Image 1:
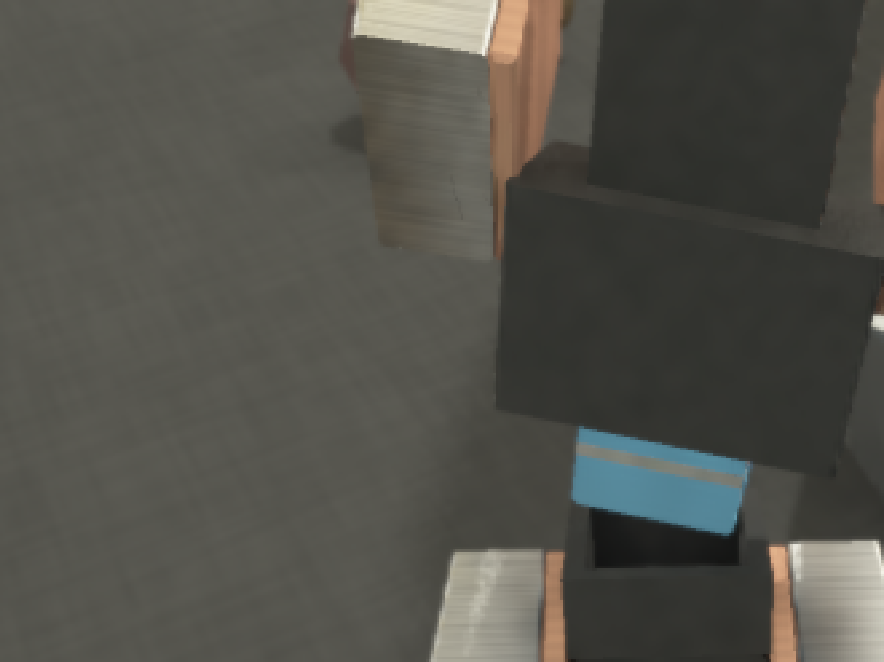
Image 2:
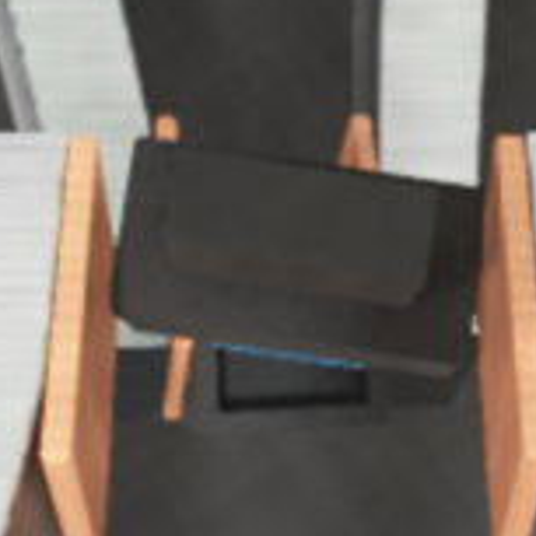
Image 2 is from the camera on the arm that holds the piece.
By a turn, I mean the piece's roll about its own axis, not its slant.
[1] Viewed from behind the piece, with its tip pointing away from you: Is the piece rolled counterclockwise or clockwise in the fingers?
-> Clockwise
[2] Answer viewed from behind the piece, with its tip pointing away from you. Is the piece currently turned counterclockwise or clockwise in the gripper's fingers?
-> Clockwise
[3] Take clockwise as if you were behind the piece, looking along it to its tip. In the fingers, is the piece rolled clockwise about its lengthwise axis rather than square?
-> Yes
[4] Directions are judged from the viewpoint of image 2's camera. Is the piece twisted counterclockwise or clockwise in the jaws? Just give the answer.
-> Clockwise
